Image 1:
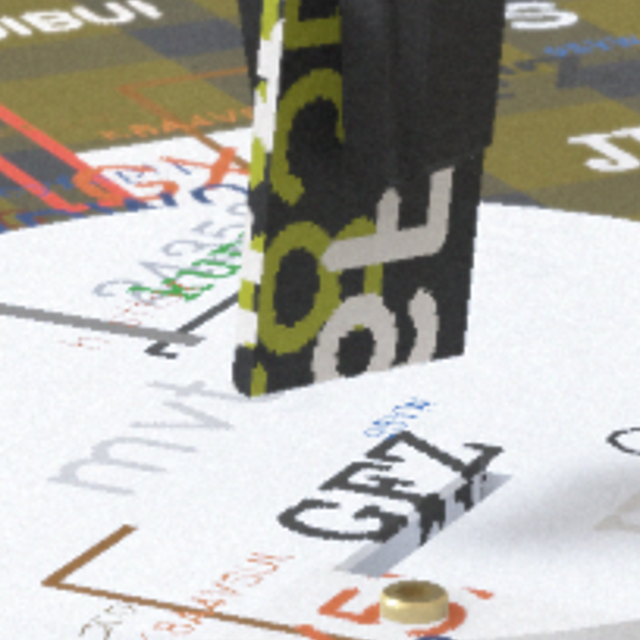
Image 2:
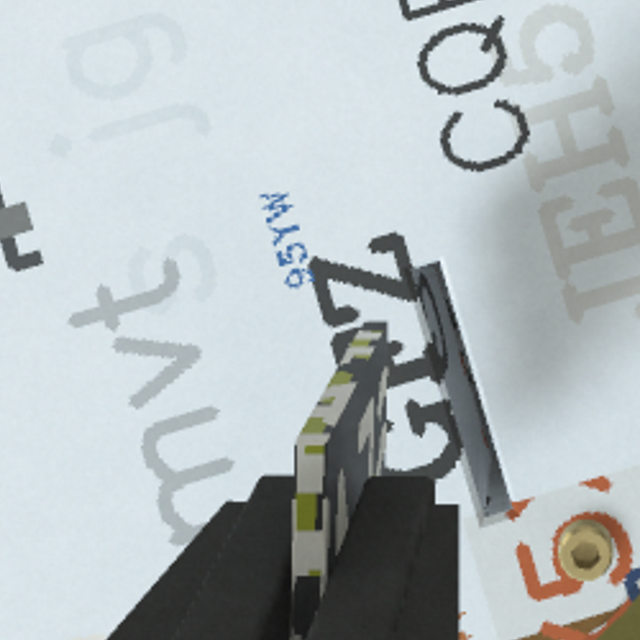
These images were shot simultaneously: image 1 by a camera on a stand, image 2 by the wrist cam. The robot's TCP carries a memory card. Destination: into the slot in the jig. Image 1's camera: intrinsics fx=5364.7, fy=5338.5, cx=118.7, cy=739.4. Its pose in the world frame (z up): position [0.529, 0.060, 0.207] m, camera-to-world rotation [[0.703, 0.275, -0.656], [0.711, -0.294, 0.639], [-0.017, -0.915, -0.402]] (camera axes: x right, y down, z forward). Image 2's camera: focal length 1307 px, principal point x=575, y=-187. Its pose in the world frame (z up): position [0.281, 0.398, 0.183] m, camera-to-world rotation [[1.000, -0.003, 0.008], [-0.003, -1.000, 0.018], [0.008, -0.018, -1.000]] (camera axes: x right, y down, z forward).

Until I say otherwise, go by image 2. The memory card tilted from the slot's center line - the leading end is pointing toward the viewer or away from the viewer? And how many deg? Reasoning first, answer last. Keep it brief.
Leading end at x=373, y=463
10 mm back along its center line: x=357, y=507
If it were straight, that would be at x=355, y=522
The difference has a component of 15.0 px toward the viewer
At about 12.61 px/mm, that's 15.0 / 12.61 = 1.2 mm
Its back end leans asin(1.2 / 10) = 7° that way, so its leading end points away from the viewer
=> away, 7°
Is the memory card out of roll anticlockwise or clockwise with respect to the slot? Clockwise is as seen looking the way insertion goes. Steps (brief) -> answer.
Across its leading end, its midline runs from x=361, y=463 to x=385, y=462
Matched to the slot, that would run from x=362, y=466 to x=385, y=459
So it's rolled about 17° clockwise
=> clockwise
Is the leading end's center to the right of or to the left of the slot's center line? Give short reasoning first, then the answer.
Leading end at x=373, y=463, slot at x=461, y=391
Gap along the axis ≈ 10.5 mm
Pushed straight in, it lands at x=390, y=410
Its miss has a component of 64.9 px to the left
Scale that way ≈ 10.44 px/mm
Offset = 64.9 / 10.44 = 6.2 mm
=> left
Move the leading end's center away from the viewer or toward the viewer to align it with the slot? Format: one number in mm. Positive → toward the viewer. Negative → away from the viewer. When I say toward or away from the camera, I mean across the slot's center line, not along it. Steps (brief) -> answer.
Image 2: leading end at x=373, y=463, slot at x=461, y=391
Image 1: leading end at x=349, y=374, slot at x=430, y=517
Let g be the gap along the axis, d the offset away from image 2's camera, and s the offset to the right in image 2
s ≈ -6.2 mm
In image 2 it looks 6.9 mm out along the axis: 0.39 g + 0.92 d + 0.05 s = 6.9
In image 1 it looks 11.0 mm out along the axis: 0.93 g - 0.2 d - 0.3 s = 11.0
Solving: g = 10.6 mm, d = 3.4 mm
=> 3.4
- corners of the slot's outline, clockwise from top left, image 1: x=340, y=568, x=482, y=463, x=515, y=469, x=375, y=574
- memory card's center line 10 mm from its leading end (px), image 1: x=361, y=247
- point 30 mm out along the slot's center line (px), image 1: x=432, y=143
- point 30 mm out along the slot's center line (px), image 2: x=428, y=566
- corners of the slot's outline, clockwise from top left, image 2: x=410, y=271, x=439, y=262, x=512, y=511, x=484, y=520
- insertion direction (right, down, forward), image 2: [-0.01, 0.02, 1.00]
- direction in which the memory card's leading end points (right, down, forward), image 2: [-0.02, 0.14, 0.99]
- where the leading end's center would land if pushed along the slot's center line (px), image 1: x=349, y=502
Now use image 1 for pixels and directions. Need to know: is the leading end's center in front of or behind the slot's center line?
behind
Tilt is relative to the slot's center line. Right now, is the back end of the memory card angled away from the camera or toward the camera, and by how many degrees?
Away from the camera, 5 degrees
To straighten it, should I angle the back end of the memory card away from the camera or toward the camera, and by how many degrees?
Toward the camera, 5 degrees
